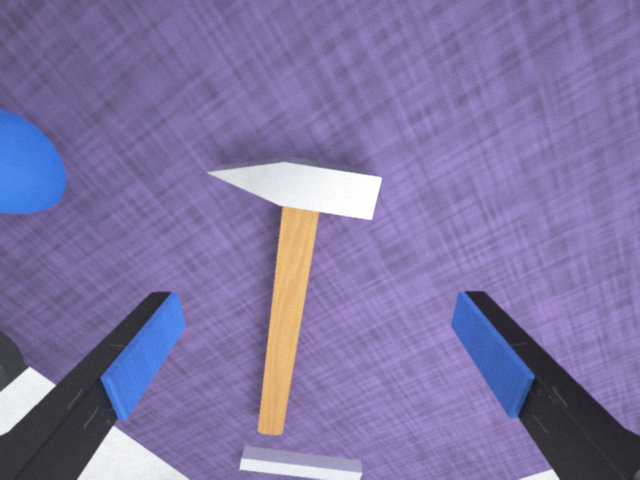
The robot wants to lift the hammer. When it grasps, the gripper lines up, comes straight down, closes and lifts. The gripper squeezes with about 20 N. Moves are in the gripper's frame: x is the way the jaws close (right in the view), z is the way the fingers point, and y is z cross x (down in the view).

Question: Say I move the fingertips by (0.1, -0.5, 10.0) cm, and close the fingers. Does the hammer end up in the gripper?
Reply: No.
